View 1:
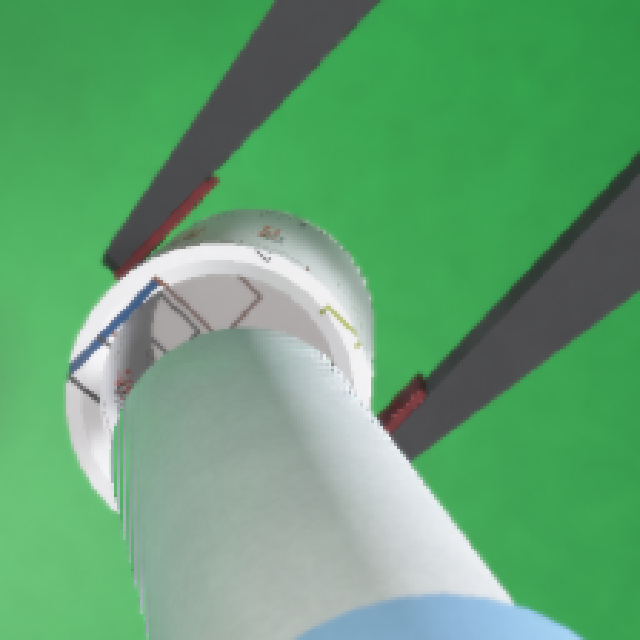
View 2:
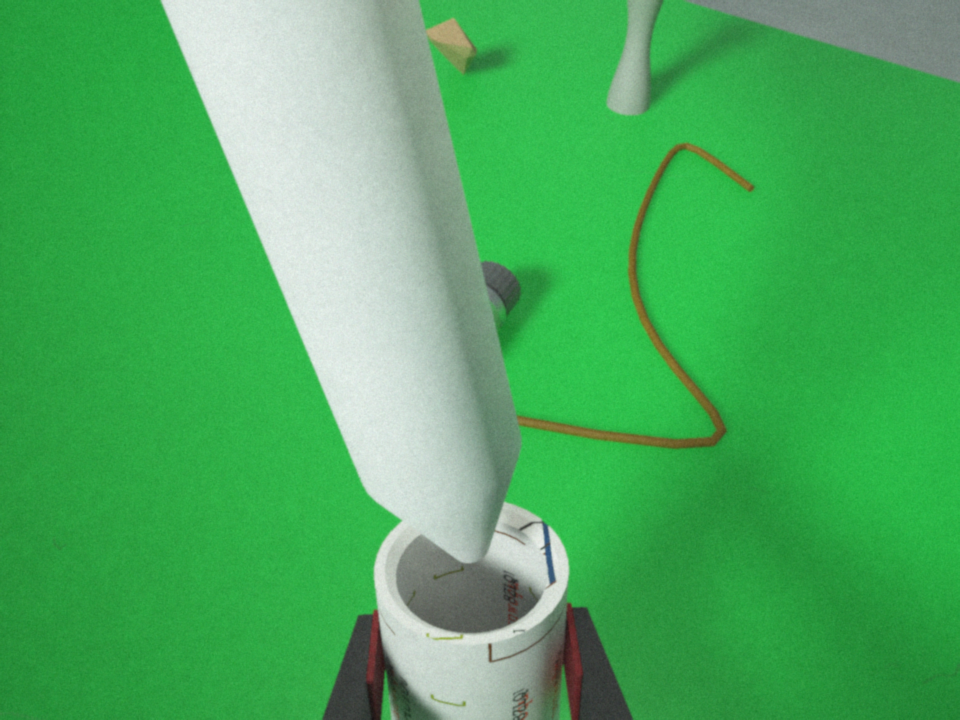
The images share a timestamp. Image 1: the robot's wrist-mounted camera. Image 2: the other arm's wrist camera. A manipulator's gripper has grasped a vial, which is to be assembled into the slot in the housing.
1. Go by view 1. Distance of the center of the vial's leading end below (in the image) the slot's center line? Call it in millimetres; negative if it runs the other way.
-0.1

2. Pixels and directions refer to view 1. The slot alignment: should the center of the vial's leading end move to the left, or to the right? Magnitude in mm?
0.0 mm

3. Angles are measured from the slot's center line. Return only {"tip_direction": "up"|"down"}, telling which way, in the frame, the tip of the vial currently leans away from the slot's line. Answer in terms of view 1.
{"tip_direction": "up"}

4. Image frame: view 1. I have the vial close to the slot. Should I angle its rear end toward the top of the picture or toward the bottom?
Top
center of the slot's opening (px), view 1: (218,396)
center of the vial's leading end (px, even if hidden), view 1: (215,401)
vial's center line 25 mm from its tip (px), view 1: (243,461)
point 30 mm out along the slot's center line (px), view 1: (193,443)
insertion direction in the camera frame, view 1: [-0.03, 0.04, 1.00]
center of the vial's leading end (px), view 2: (471,547)
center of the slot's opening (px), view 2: (471,563)
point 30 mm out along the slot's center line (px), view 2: (467,422)
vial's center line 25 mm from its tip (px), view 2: (436,439)
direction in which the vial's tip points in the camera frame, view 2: [0.20, 0.79, 0.58]
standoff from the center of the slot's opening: 3.8 mm
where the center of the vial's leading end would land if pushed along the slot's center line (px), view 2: (471,564)
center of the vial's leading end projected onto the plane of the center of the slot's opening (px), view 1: (218,395)
